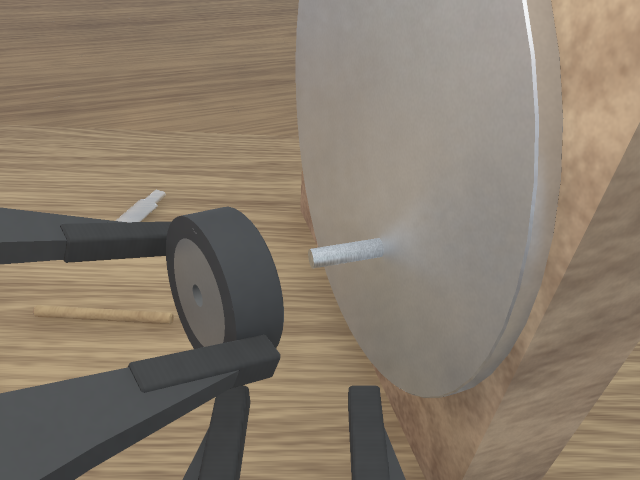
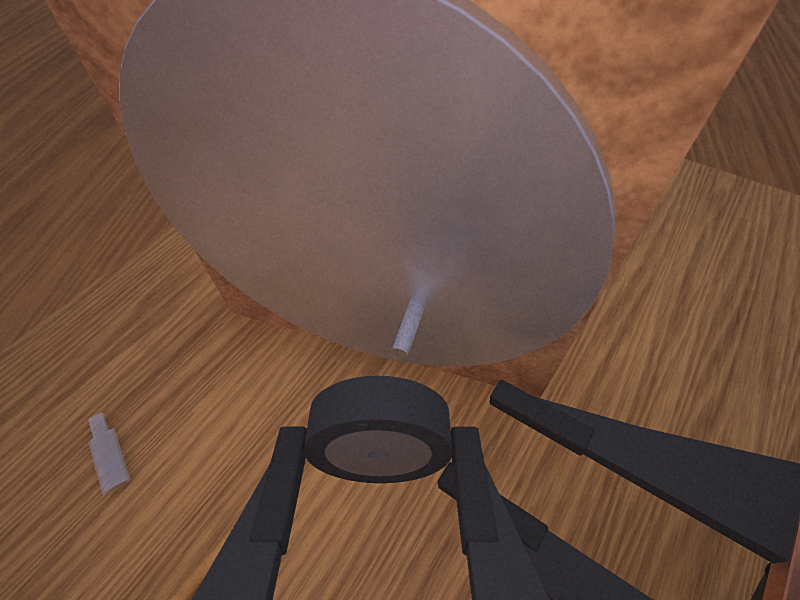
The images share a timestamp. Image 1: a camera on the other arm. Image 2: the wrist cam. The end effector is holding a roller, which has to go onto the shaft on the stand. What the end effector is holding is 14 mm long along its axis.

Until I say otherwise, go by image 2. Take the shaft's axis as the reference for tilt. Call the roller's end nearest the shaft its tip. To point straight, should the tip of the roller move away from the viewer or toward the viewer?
toward

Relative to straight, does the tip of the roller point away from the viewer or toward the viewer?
away

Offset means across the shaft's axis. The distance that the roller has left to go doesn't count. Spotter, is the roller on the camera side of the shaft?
No

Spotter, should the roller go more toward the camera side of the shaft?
Yes

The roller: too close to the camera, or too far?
Too far

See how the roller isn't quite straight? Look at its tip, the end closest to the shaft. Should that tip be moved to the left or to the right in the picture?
Right

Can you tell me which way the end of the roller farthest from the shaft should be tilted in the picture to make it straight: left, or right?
Left

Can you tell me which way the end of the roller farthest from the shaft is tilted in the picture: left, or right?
Right
